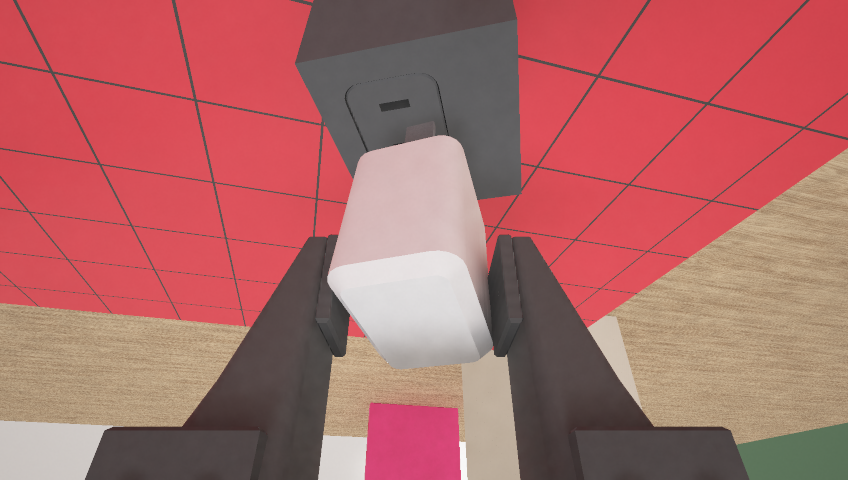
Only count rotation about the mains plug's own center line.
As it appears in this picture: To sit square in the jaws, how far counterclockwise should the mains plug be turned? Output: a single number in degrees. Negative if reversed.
-17
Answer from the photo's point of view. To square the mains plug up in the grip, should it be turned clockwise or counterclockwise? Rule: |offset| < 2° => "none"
clockwise
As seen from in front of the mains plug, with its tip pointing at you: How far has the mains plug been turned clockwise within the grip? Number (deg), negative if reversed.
+17
